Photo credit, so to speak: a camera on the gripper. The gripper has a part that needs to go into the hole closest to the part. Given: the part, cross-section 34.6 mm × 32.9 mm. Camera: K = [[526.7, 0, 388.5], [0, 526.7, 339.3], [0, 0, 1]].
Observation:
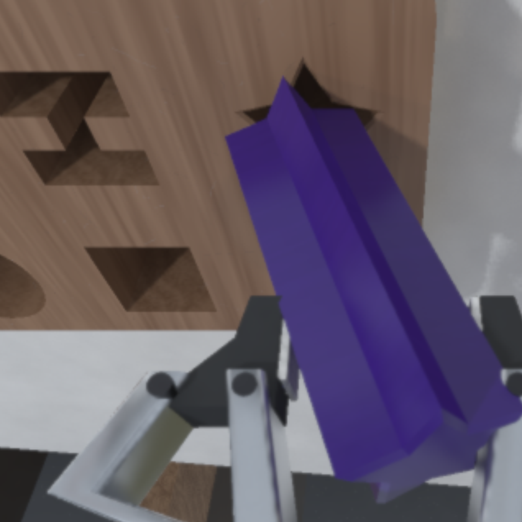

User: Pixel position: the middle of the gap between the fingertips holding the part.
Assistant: (382, 311)
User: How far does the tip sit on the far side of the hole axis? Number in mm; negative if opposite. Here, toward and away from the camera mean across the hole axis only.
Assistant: -0.8
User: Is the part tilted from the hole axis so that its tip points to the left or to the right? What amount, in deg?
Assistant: 20° left
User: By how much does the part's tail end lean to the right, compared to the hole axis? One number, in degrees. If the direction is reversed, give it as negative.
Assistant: +20
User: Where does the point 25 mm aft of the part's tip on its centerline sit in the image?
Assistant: (318, 197)
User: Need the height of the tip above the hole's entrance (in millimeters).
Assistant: 5.3
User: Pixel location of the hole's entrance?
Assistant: (312, 133)
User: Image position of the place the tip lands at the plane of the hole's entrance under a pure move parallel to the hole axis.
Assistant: (294, 127)
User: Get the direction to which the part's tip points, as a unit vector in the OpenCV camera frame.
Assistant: [-0.35, -0.77, 0.53]
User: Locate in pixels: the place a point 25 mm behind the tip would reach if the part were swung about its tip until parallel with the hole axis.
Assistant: (282, 200)
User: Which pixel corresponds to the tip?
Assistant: (292, 138)
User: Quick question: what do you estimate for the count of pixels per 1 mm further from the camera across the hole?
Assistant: 3.1
